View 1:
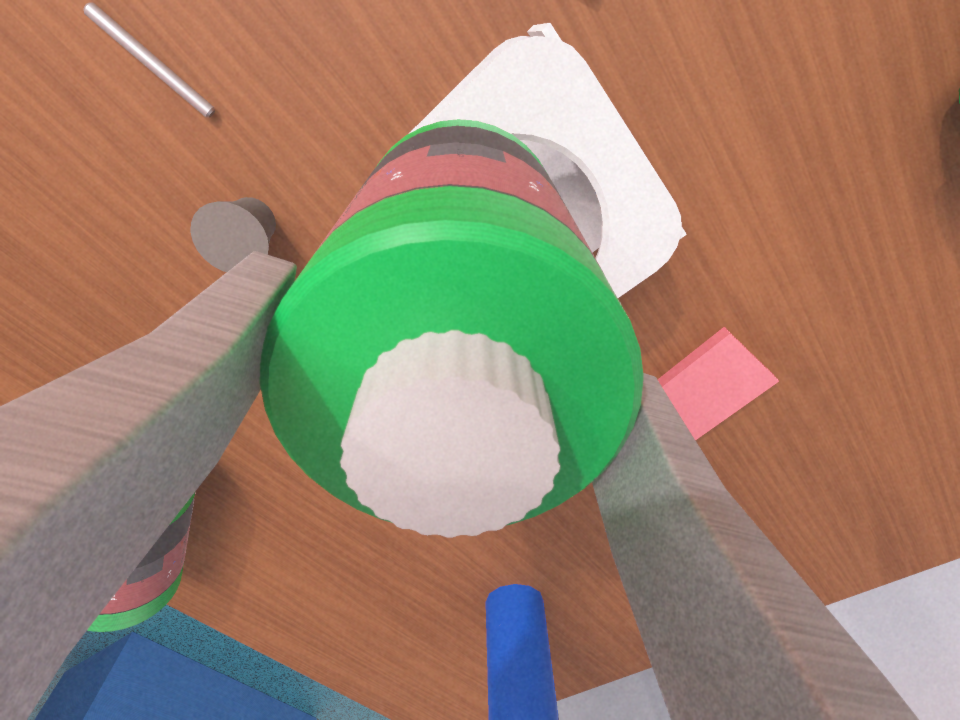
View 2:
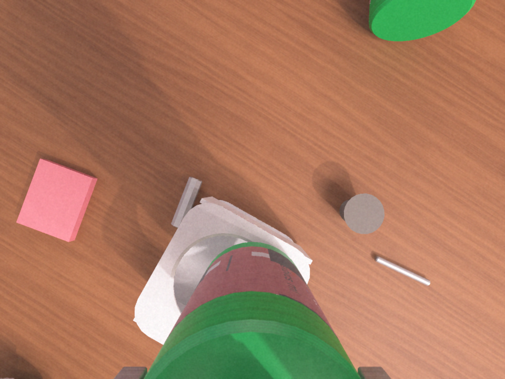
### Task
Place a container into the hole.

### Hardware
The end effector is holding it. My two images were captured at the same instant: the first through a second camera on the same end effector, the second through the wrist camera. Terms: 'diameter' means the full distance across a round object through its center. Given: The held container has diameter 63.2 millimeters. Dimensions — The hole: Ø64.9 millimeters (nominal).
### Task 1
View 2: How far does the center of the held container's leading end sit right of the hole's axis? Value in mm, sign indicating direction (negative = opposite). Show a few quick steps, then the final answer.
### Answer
Leading end at (252, 292), hole at (223, 287)
Gap along the axis ≈ 4.2 mm
Pushed straight in, it lands at (252, 289)
Its miss has a component of 29.0 px right
Scale that way ≈ 1.58 px/mm
Offset = 29.0 / 1.58 = 18.4 mm
Answer: 18.4
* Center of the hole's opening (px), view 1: (510, 240)
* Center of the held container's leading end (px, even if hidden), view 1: (461, 222)
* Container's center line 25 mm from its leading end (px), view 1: (460, 249)
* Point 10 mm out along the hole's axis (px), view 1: (512, 250)
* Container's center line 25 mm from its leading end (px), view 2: (252, 311)
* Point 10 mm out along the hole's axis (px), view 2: (221, 293)
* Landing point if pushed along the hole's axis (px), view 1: (461, 219)
